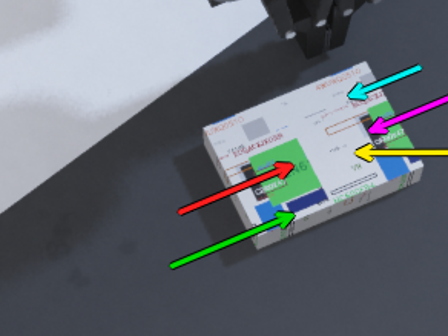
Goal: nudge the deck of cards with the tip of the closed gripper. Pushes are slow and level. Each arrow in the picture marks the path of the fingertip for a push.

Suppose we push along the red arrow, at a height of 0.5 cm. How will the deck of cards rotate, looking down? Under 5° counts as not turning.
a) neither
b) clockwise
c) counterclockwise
a
